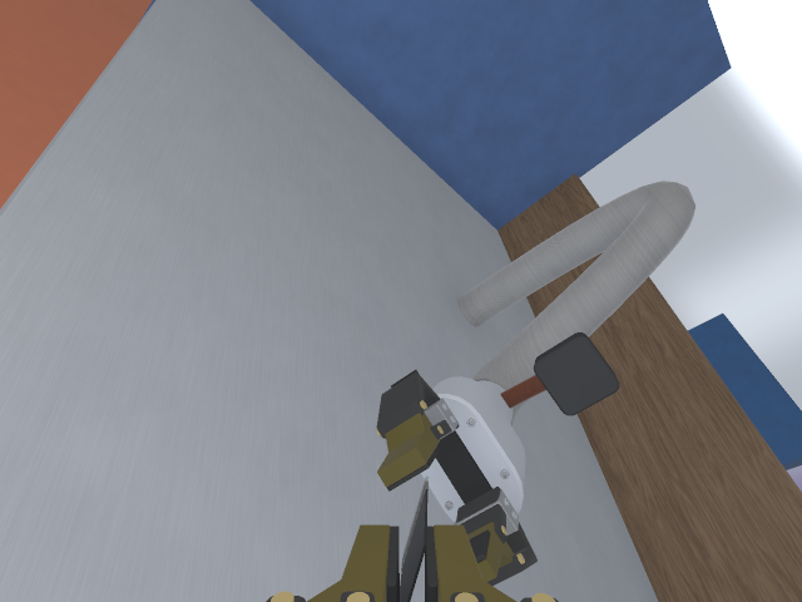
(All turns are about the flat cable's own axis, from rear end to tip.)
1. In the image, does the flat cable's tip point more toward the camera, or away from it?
away

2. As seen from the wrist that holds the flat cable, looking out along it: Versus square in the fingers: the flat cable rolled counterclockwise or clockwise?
clockwise

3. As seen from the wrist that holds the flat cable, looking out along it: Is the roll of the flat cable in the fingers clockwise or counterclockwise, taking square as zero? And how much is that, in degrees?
clockwise, 17 degrees
